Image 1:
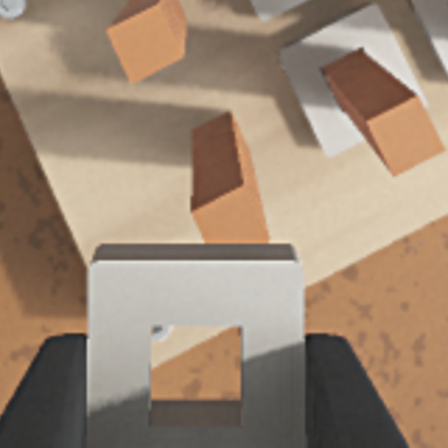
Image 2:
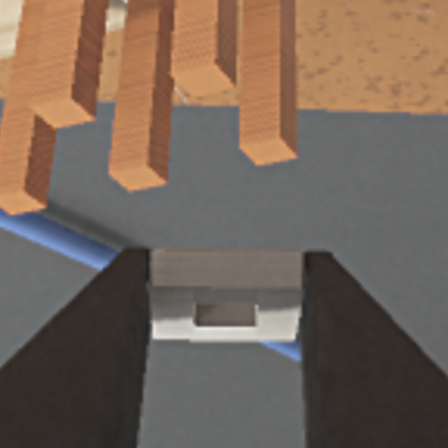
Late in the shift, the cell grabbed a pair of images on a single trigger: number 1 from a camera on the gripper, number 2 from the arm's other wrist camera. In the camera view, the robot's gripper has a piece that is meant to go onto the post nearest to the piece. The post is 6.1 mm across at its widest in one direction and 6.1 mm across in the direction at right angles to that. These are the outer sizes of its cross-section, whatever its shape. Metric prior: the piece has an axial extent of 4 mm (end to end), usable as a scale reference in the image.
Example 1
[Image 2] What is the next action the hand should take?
Turn the piece 26 degrees counterclockwise, as seen from its rear end. Move the piece 3.5 mm left and 1.5 mm farther from the camera. Then guide it straight on.
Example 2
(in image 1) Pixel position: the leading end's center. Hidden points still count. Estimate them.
[195, 351]
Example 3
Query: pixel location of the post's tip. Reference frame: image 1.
[230, 227]
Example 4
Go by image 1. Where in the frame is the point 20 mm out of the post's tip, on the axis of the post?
[239, 303]
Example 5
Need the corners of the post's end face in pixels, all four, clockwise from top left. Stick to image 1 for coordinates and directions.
[190, 212], [244, 185], [270, 241], [217, 269]
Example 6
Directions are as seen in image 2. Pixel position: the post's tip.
[203, 81]
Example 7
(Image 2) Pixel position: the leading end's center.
[226, 277]
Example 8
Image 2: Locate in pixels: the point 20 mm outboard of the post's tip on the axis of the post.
[195, 236]
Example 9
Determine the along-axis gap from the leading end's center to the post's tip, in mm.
25.2 mm
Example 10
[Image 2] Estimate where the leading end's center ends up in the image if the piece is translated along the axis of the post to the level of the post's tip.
[232, 75]
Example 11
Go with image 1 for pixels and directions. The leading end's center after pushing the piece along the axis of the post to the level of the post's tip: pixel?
[195, 242]
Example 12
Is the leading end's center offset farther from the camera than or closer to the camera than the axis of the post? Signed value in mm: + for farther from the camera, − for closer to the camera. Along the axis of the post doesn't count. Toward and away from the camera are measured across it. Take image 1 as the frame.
1.3
